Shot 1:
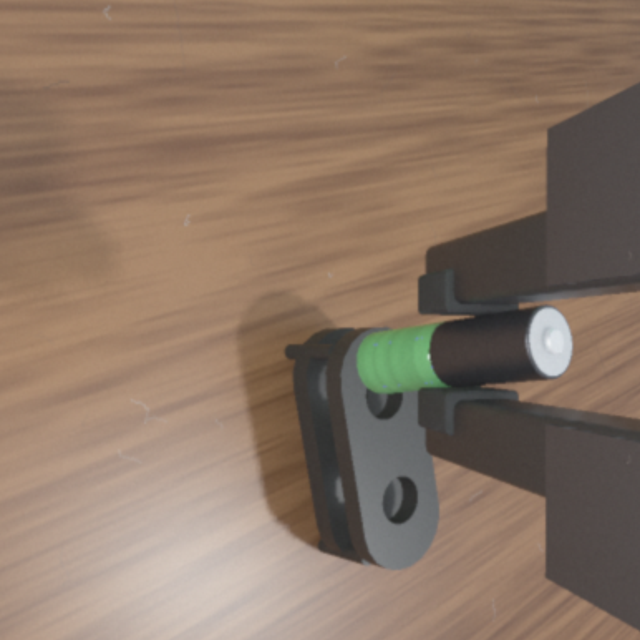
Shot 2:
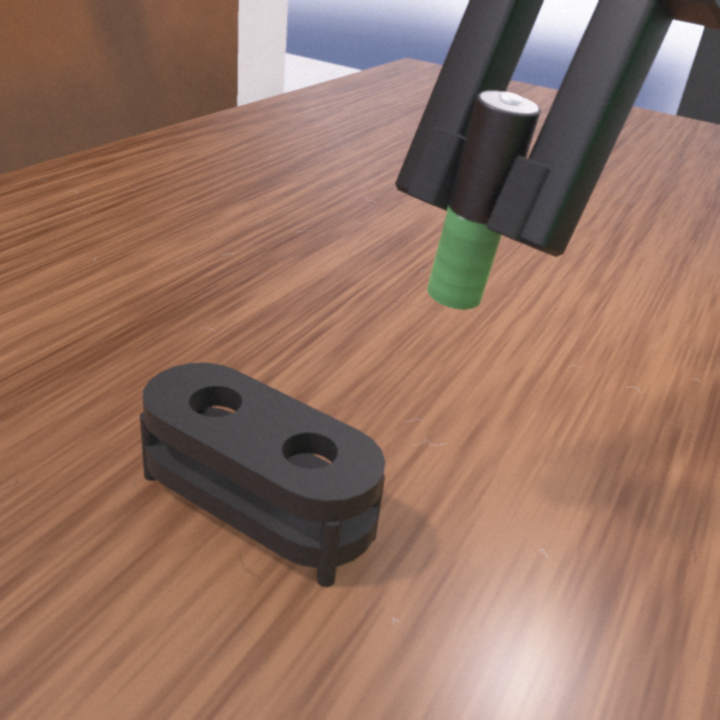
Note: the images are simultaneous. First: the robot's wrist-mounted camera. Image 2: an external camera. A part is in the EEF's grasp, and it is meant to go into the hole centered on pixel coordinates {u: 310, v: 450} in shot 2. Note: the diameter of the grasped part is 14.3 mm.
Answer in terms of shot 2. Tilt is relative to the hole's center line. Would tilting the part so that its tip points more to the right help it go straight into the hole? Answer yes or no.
yes
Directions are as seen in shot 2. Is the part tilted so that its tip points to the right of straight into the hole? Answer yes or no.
no
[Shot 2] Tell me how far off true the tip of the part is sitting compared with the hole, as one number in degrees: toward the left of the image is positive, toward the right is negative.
4.5°
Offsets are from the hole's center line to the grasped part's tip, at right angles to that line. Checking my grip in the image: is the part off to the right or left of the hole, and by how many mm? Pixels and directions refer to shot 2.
Right, 31 mm
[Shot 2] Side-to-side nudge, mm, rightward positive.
-31 mm
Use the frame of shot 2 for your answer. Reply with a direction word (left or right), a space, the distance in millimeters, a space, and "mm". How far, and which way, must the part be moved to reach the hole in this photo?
left 31 mm
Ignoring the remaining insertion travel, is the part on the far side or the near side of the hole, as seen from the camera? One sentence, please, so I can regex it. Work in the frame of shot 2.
It is on the far side.
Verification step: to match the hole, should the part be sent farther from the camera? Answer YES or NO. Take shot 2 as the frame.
NO
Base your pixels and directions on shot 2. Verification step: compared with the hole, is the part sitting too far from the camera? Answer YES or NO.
YES
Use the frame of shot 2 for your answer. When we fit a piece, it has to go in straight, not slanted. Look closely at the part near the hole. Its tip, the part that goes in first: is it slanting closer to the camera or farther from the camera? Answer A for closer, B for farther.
B
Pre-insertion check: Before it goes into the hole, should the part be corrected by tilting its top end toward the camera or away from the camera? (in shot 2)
Its top end should be tilted 3.4° away from the camera.
